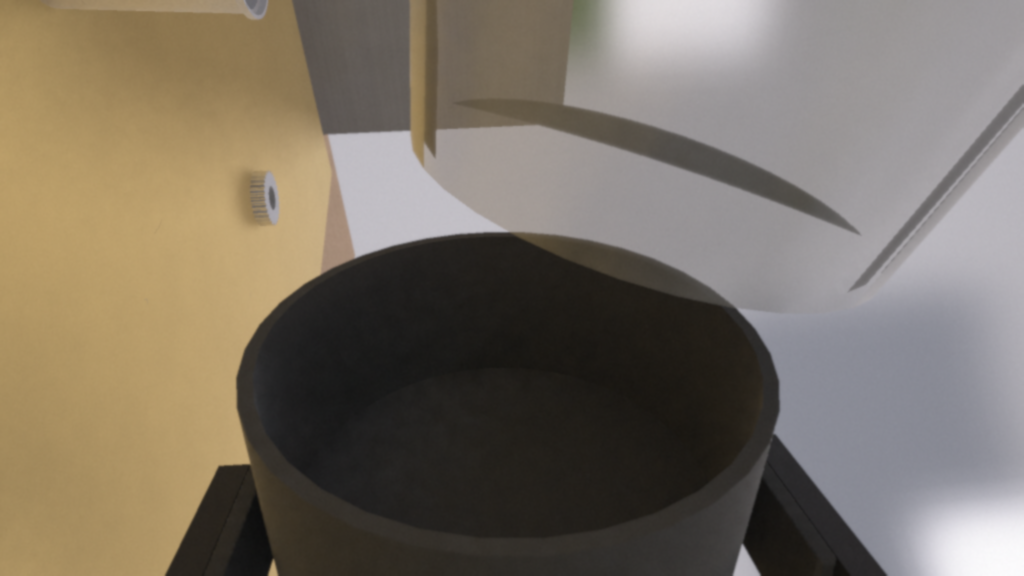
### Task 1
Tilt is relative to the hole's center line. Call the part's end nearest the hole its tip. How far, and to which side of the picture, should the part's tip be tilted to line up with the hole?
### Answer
12.6° to the right
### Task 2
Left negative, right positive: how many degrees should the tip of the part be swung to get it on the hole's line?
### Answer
12.6°
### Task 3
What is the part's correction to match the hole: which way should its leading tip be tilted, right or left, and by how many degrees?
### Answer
Right, 12.6 degrees
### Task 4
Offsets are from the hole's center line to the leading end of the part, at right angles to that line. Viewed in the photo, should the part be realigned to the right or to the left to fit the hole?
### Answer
Left
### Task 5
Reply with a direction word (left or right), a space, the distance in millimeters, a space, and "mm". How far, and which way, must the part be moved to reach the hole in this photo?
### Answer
left 14.3 mm
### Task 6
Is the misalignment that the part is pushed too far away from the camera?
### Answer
Yes
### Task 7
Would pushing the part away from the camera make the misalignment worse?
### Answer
Yes
